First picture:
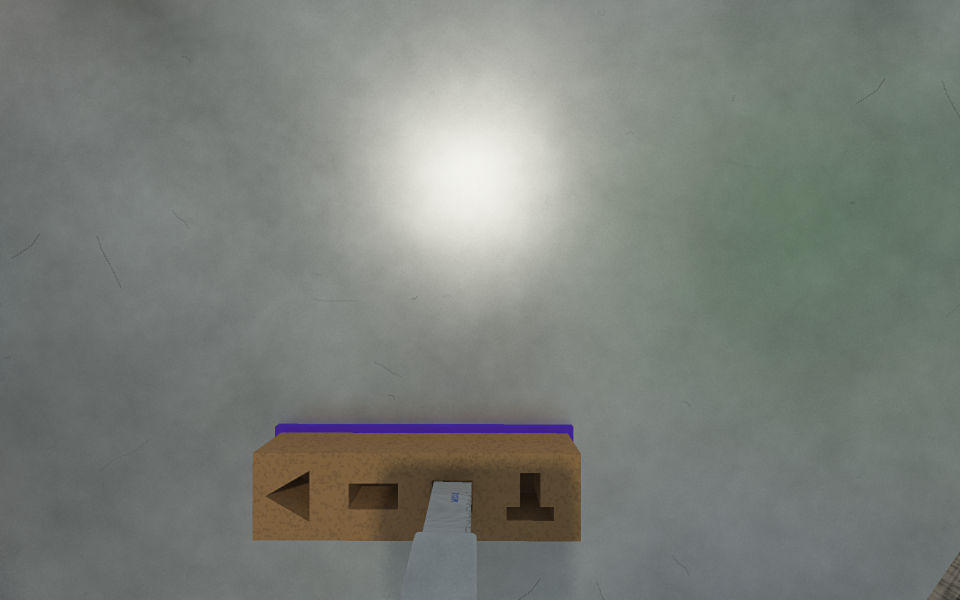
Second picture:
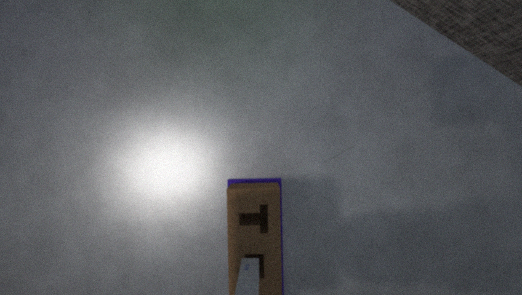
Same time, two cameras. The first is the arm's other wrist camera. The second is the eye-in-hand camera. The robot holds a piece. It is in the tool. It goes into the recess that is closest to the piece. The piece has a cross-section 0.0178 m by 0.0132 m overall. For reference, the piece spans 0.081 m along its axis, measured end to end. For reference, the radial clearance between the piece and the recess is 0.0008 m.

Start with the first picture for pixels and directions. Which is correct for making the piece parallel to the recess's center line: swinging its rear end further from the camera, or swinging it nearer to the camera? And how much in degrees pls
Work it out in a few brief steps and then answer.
If it were straight, the piece would be seen about 26° from end-on
It's seen about 26° from end-on
Its rear end leans 26 - 26 = 0°
Final answer: 0 degrees
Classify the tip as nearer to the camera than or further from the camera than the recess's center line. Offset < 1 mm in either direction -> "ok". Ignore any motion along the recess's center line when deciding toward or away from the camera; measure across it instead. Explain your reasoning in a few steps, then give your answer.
The first picture: tip at [452, 495], recess at [451, 496]
The second picture: tip at [250, 269], recess at [254, 266]
Let g be the gap along the axis, d the offset away from the first picture's camera, and s the offset to the right in the first picture
s ≈ 0.3 mm
In the first picture it looks -0.4 mm out along the axis: 0.44 g + 0.9 d = -0.4
In the second picture it looks -3.1 mm across the axis (right is positive): 1.0 d + 0.02 s = -3.1
Solving: g = 5.4 mm, d = -3.1 mm
Final answer: Nearer
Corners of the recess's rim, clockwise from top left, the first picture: [431, 481], [471, 481], [471, 512], [431, 512]
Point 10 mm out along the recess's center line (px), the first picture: [450, 507]
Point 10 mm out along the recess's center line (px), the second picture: [254, 273]
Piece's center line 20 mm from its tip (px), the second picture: [248, 283]
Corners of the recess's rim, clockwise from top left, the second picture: [245, 254], [263, 254], [264, 278], [245, 279]
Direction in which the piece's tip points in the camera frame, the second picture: [0.01, 0.00, 1.00]
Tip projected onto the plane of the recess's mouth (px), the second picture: [250, 266]
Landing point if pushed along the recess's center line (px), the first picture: [453, 490]
